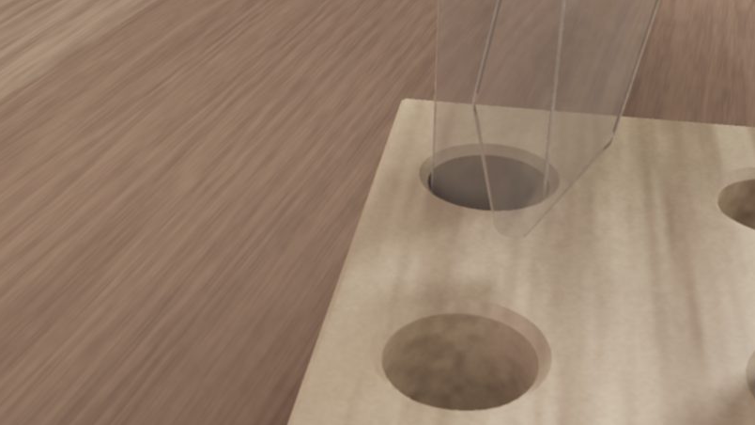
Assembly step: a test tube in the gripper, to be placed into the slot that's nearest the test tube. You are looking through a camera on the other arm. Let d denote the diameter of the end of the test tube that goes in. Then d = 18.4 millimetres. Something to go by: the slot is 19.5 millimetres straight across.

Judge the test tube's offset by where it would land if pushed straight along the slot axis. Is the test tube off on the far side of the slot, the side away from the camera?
Yes

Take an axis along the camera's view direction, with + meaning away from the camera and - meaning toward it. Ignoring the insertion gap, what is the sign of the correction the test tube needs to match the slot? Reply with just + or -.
-

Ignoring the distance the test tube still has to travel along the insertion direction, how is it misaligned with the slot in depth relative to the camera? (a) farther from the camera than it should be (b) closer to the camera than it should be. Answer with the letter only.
a

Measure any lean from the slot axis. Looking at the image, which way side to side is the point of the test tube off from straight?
Left

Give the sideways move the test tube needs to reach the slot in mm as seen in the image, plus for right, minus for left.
-5.3 mm

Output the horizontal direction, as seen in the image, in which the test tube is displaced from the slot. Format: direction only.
right
